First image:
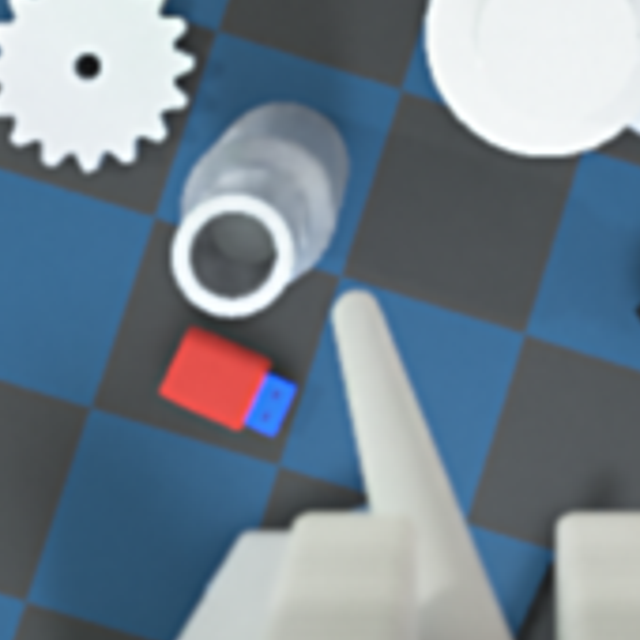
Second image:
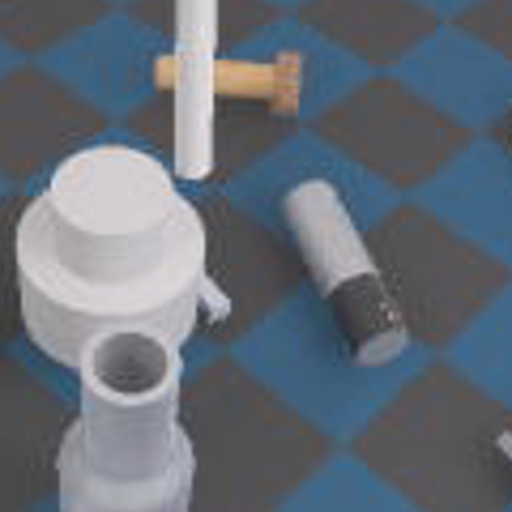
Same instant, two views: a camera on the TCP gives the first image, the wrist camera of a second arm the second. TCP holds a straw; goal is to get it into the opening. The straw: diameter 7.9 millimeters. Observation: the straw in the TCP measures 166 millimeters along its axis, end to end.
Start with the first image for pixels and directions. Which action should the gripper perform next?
Swing the straw's tail end 6 degrees to the left and 5 degrees toward the bottom of the picture, pivoting on its tip. Move the straw 26.5 mm to the left. Then guide it straight in.
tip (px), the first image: [356, 314]
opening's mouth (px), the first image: [233, 255]
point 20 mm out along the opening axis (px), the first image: [218, 281]
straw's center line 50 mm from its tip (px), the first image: [376, 383]
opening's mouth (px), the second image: [130, 362]
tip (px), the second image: [192, 168]
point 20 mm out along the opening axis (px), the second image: [132, 310]
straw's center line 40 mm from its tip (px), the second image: [195, 10]
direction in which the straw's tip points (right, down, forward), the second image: [0.02, 0.72, 0.69]
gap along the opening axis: 41.4 mm
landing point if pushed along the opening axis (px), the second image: [181, 286]
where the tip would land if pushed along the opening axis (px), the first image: [365, 256]
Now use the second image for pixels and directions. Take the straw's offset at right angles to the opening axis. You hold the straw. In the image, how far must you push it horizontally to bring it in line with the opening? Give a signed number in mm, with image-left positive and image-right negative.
+11.0 mm
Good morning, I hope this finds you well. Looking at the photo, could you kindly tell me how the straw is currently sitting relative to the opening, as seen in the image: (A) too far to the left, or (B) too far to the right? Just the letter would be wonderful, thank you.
B
